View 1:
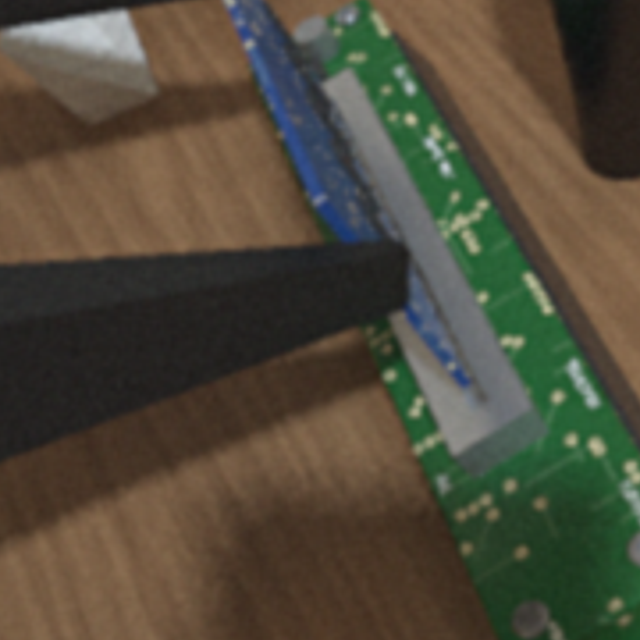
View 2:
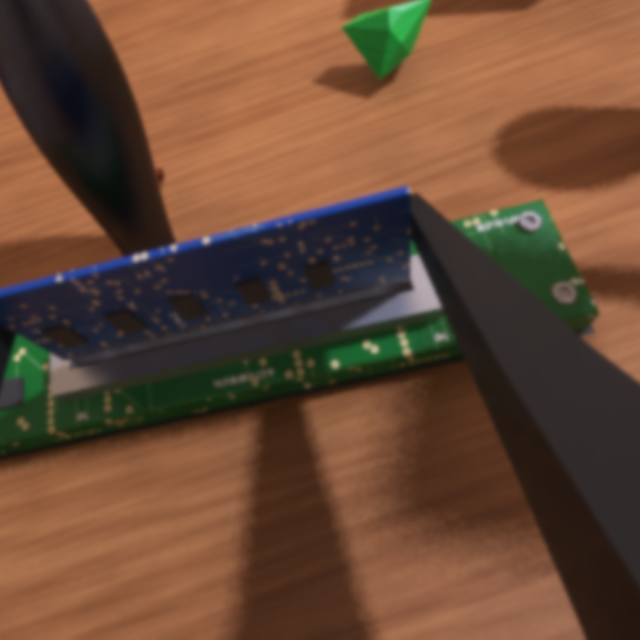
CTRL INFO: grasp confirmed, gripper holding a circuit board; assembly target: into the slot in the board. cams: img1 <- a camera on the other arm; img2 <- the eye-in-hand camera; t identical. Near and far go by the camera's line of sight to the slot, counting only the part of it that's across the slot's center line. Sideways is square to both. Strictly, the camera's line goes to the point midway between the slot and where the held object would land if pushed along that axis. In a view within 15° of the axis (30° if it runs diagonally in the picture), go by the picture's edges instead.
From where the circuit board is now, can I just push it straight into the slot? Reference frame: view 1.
Yes. It's lined up and straight, so guide it straight in.
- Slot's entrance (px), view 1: [394, 234]
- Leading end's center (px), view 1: [383, 216]
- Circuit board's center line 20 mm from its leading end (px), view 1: [319, 131]
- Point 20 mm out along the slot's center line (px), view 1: [332, 151]
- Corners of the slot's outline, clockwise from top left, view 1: [321, 106], [334, 98], [486, 398], [470, 408]
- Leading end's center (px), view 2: [230, 319]
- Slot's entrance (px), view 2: [235, 325]
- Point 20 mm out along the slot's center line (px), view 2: [213, 296]
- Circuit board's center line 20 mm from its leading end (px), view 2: [207, 288]
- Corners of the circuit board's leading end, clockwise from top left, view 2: [71, 353], [400, 275], [402, 282], [71, 359]
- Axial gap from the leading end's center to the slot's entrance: 4.2 mm
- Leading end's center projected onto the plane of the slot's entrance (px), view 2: [234, 324]
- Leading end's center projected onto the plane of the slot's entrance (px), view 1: [395, 233]
